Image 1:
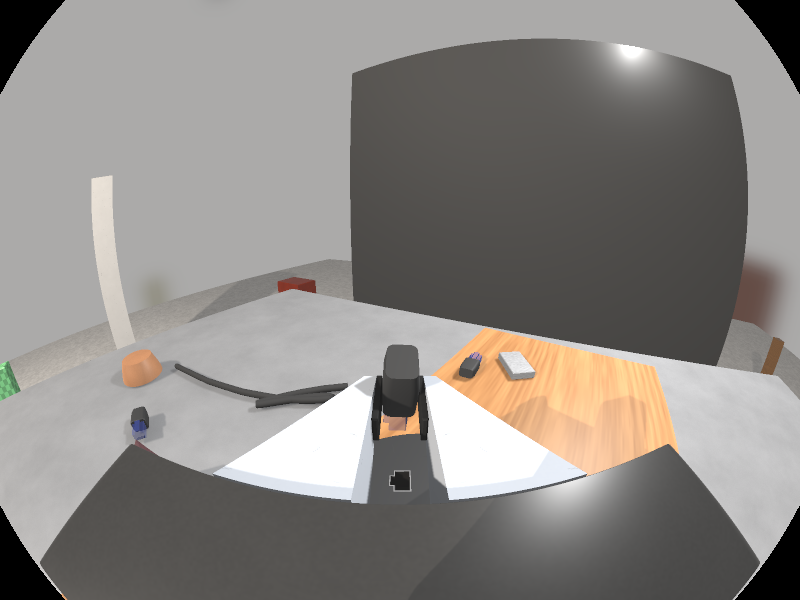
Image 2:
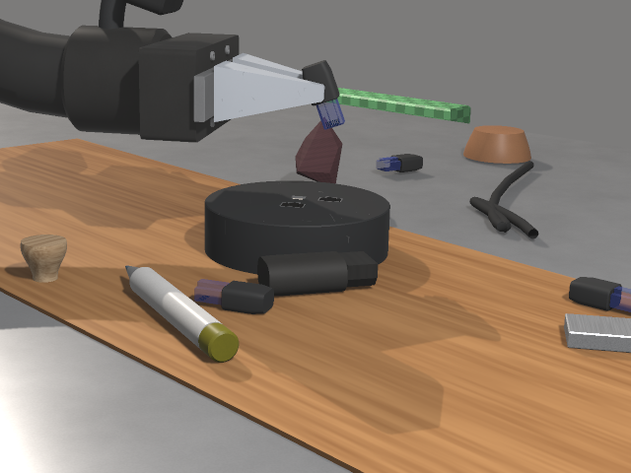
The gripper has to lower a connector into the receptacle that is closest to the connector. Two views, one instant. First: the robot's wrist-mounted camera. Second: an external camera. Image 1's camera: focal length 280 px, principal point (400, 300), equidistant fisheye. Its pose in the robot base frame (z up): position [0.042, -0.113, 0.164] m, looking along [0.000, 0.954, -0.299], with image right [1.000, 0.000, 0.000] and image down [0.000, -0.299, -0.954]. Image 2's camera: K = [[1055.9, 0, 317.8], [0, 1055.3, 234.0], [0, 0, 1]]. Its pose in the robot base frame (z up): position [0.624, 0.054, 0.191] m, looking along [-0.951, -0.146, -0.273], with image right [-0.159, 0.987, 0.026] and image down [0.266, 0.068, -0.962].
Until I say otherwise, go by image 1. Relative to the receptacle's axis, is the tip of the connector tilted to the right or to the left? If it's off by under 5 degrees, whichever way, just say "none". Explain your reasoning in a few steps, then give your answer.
Tip at (397, 418)
30 mm back along its center line: (401, 373)
If it were straight, that would be at (396, 353)
The difference has a component of 4.5 px to the right
At about 3.02 px/mm, that's 4.5 / 3.02 = 1.5 mm
Its upper end leans asin(1.5 / 30) = 3° that way, so its tip points to the left
Answer: none
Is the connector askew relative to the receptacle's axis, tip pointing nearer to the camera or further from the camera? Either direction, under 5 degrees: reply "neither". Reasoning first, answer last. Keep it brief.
If it were straight, the connector would be seen about 48° from end-on
It's seen about 28° from end-on
Its upper end leans 48 - 28 = 20° nearer to the camera, so its tip points further from the camera
Answer: further
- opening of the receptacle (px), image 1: (402, 480)
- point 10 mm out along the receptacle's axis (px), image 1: (402, 468)
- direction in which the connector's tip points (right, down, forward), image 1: [-0.05, 0.79, 0.61]
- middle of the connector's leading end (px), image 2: (334, 125)
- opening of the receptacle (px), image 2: (330, 199)
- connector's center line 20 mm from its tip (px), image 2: (323, 92)
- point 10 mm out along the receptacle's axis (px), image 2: (330, 182)
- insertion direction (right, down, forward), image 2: [-0.03, 0.96, 0.27]
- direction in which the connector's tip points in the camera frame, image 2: [0.32, 0.91, 0.25]
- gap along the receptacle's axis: 42.3 mm
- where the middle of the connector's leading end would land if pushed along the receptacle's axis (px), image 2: (332, 198)
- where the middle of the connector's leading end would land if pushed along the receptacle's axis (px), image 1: (397, 479)
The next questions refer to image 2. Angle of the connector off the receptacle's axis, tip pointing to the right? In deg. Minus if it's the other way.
20
